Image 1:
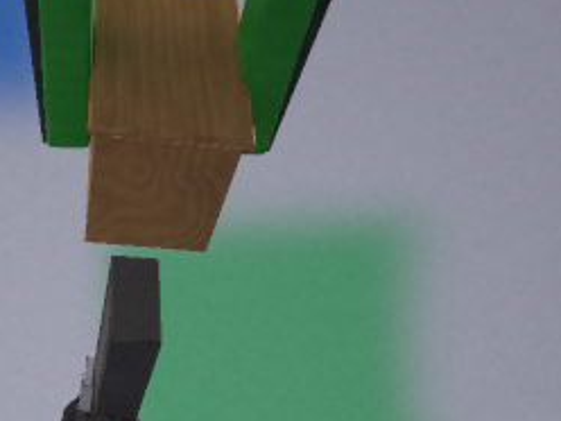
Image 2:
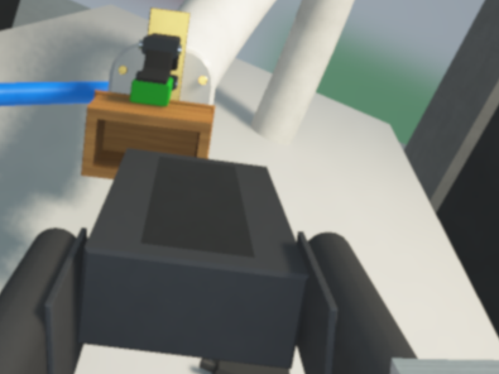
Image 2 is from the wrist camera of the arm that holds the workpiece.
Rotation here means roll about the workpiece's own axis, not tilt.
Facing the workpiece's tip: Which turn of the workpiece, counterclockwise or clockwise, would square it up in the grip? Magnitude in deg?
Clockwise, 7 degrees
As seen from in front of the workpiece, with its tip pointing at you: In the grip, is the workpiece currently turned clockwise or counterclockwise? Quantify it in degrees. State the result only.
Counterclockwise, 7 degrees
